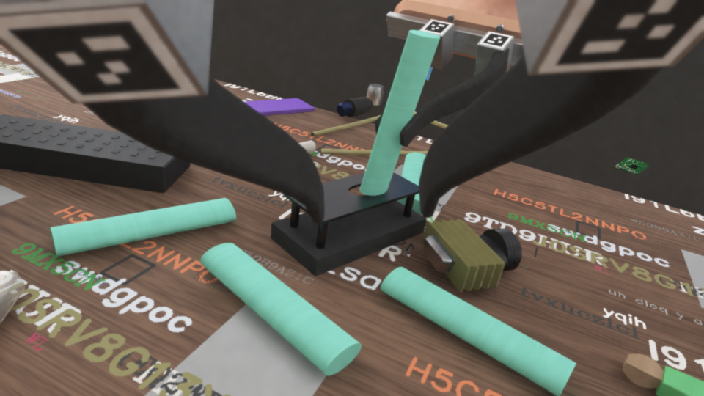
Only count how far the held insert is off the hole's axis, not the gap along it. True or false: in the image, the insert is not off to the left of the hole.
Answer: True
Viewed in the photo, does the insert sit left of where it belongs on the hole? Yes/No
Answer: No
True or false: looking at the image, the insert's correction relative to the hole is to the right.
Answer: False
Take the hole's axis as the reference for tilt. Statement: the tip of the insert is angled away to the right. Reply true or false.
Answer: false
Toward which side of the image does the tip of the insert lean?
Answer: Left
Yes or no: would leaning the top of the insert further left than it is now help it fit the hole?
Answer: yes
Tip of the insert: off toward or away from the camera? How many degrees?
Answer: Away, 2.5°
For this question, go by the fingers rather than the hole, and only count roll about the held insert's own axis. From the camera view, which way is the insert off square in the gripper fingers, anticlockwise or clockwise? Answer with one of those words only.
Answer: clockwise
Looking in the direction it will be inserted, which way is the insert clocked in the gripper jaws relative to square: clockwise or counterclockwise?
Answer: Clockwise
